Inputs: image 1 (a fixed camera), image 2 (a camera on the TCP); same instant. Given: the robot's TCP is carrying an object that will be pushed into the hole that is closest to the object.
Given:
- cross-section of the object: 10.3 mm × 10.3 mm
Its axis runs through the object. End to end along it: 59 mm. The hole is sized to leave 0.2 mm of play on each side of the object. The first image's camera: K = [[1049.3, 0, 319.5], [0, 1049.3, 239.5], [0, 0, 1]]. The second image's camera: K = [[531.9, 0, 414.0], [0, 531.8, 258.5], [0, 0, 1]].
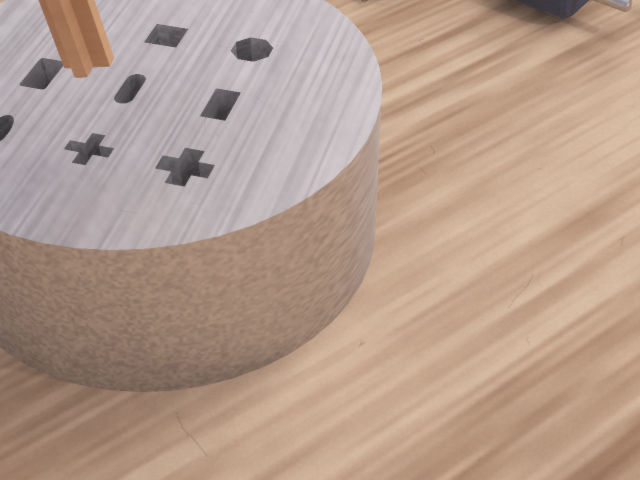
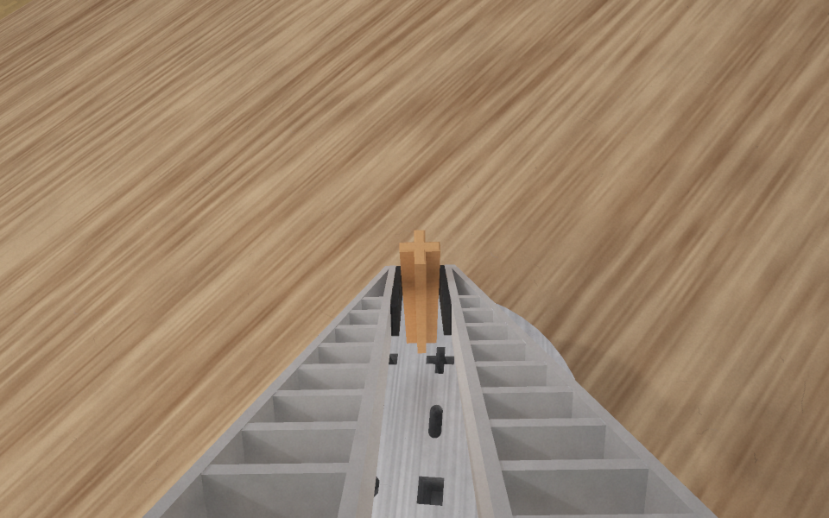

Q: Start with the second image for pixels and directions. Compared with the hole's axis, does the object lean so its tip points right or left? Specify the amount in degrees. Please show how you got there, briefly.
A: Tip at (421, 339)
50 mm back along its center line: (420, 264)
If it were straight, that would be at (390, 262)
The difference has a component of 27.3 px right
At about 3.74 px/mm, that's 27.3 / 3.74 = 7.3 mm
Its tail end leans asin(7.3 / 50) = 8° that way, so its tip points left
Final answer: Left, 8 degrees
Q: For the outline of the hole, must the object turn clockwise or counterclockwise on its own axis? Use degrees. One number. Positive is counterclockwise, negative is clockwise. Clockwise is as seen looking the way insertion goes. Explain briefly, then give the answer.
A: Across its tip, its midline runs from (407, 340) to (435, 339)
Matched to the hole, that would run from (407, 338) to (435, 340)
So it's rolled about 6° counterclockwise
Final answer: -6
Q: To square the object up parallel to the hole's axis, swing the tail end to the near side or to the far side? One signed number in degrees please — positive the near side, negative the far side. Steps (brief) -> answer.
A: If it were straight, the object would be seen about 26° from end-on
It's seen about 23° from end-on
Its tail end leans 26 - 23 = 3° to the near side, so its tip points to the far side
Final answer: -3
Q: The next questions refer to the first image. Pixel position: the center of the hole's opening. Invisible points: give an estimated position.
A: (88, 148)
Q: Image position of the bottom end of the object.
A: (89, 64)
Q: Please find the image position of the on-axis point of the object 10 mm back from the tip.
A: (74, 23)
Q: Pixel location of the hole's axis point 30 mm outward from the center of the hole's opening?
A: (65, 34)
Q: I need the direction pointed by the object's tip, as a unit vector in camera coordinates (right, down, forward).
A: [0.16, 0.74, 0.66]
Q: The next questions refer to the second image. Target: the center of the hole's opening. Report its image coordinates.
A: (440, 360)
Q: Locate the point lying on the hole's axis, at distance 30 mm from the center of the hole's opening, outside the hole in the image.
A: (427, 325)
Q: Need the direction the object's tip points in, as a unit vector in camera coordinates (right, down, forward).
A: [0.02, 0.53, 0.85]
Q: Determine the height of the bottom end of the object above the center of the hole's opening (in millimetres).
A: 22.1 mm
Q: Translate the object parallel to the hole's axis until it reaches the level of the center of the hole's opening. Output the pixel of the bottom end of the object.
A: (431, 363)
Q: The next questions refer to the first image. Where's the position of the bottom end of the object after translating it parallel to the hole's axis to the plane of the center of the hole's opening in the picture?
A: (105, 146)
